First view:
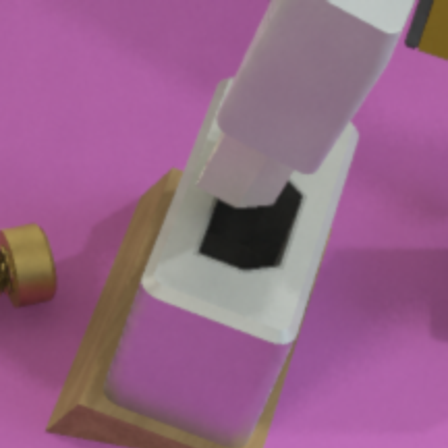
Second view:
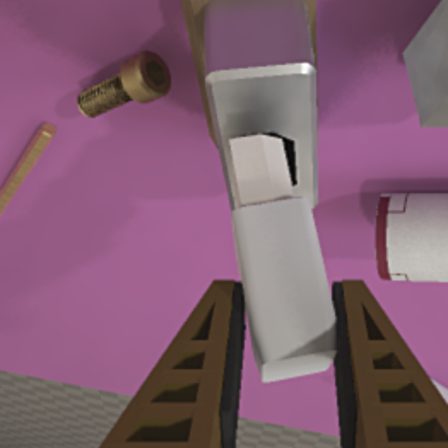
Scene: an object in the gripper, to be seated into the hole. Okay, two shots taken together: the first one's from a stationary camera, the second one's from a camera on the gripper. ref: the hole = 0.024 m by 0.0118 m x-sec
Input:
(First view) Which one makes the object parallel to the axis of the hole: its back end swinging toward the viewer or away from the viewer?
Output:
Away
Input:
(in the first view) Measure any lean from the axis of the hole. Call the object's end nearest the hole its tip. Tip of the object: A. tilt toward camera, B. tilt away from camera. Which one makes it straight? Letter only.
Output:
A
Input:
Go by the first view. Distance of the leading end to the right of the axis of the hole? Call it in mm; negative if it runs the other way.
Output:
-3
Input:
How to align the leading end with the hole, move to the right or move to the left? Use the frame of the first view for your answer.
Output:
Right
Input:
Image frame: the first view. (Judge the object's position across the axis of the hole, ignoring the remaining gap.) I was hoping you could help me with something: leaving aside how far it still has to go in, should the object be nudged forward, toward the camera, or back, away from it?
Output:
forward
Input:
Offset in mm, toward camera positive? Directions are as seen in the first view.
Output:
-9 mm
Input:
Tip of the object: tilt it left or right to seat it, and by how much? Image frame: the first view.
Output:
Right by 6.3°
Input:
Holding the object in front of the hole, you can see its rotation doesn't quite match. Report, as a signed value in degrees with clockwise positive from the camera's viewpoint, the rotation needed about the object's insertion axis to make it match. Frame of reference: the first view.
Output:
-3.0 degrees
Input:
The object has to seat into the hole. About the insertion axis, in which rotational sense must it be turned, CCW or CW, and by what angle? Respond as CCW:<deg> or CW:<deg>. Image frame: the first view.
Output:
CCW:3.0
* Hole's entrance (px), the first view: x=254, y=216
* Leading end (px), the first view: x=256, y=146
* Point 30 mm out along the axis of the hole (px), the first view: x=319, y=55
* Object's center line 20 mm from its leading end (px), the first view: x=304, y=66
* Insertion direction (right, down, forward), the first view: [-0.24, 0.59, 0.77]
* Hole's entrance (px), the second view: x=271, y=165
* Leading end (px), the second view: x=256, y=159
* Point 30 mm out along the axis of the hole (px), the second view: x=281, y=275
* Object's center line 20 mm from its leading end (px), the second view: x=272, y=242
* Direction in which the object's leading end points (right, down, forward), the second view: [-0.19, -0.91, 0.37]
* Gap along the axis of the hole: 5 mm
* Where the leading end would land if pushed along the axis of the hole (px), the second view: x=254, y=142
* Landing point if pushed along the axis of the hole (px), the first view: x=246, y=171
